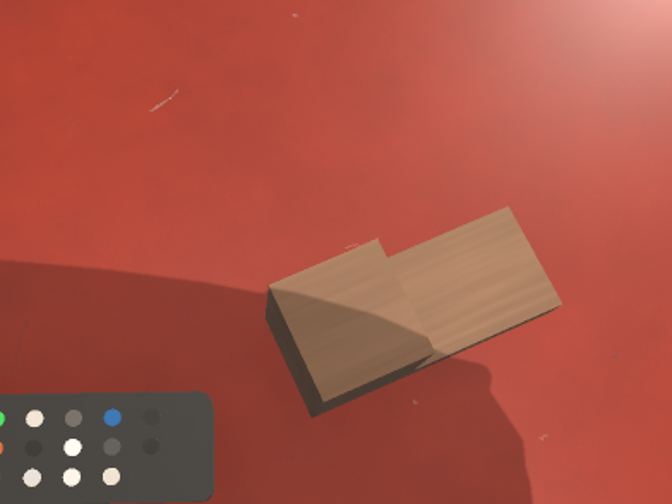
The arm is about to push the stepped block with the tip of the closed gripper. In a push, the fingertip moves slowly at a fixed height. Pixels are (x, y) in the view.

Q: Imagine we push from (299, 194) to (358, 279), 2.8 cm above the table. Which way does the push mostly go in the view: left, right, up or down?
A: down

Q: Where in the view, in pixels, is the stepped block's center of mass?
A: (379, 320)

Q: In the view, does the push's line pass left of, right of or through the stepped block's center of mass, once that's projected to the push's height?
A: Through it

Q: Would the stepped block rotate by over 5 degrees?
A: No.
